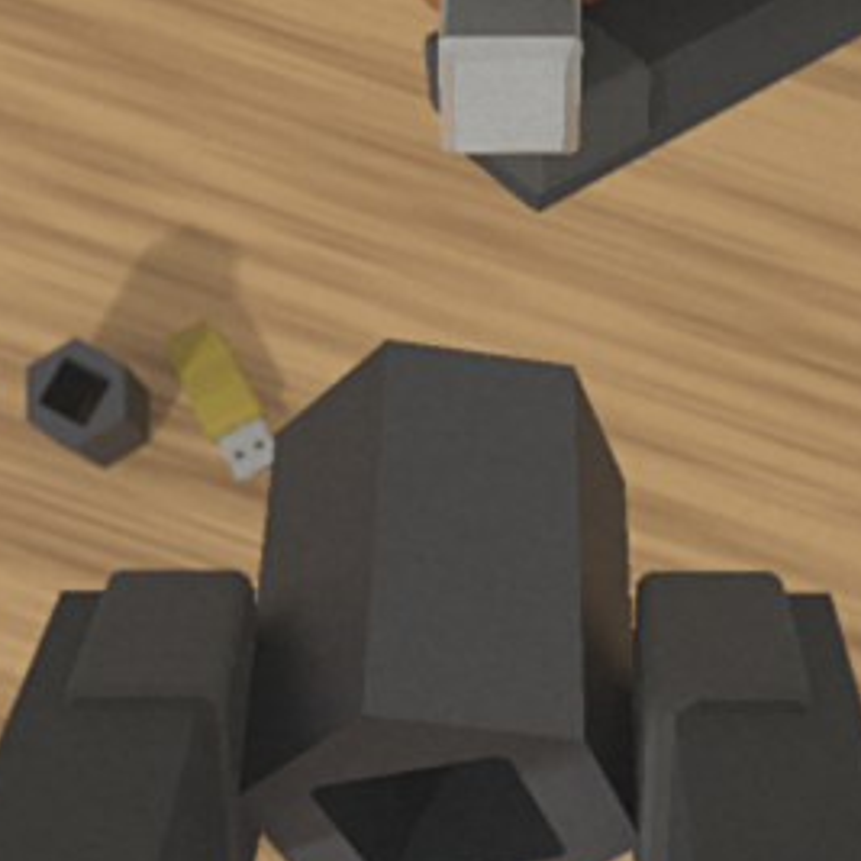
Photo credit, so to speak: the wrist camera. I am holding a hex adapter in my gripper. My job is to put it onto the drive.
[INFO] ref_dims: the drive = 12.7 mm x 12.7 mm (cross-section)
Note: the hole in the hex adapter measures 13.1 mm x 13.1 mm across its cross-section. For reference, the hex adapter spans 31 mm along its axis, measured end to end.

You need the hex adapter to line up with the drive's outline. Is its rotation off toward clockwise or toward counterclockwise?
It's off toward counterclockwise.
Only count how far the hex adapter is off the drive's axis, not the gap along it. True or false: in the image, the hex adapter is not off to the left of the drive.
False
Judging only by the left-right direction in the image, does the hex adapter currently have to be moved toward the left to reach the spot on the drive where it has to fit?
No
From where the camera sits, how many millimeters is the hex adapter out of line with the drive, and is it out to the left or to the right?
4.1 mm, to the left
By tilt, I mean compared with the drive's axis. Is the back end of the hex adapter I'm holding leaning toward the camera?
No.
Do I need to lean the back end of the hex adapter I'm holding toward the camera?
Yes.
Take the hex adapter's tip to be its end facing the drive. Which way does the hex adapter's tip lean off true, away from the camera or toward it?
Toward
